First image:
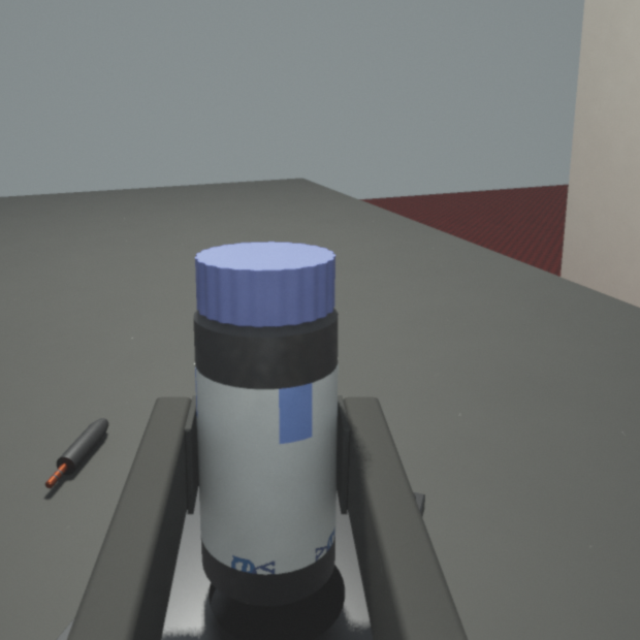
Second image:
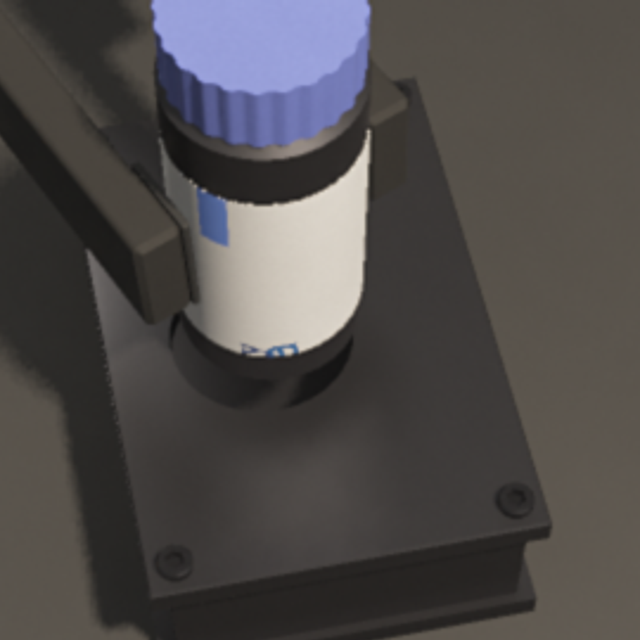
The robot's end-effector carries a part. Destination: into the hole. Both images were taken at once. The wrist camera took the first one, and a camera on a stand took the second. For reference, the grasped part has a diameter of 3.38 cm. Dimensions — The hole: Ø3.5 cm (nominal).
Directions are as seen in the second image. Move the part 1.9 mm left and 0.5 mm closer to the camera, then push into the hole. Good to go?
No. Swing the part's rear end 3° farther from the camera, pivoting on its lower end. Then make that move, and slide it straight in.
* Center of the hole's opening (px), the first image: (276, 587)
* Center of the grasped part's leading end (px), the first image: (268, 561)
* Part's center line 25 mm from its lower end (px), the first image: (267, 471)
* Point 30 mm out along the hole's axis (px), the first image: (273, 485)
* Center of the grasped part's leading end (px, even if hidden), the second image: (270, 307)
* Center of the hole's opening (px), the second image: (261, 334)
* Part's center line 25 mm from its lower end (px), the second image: (267, 227)
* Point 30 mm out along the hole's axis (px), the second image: (256, 233)
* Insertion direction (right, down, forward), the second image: [0.00, 0.47, 0.88]
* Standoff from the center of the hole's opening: 7.6 mm
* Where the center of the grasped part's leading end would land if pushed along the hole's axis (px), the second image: (271, 331)
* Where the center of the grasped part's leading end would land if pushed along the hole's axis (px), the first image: (269, 586)
